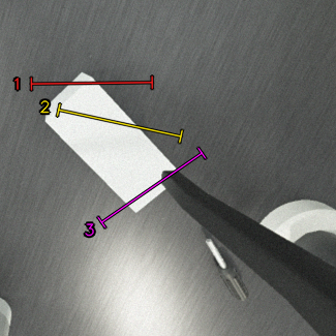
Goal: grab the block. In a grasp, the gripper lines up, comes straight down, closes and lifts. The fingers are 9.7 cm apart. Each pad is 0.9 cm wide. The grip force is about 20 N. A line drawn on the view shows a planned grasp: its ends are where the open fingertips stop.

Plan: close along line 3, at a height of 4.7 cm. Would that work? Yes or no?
No
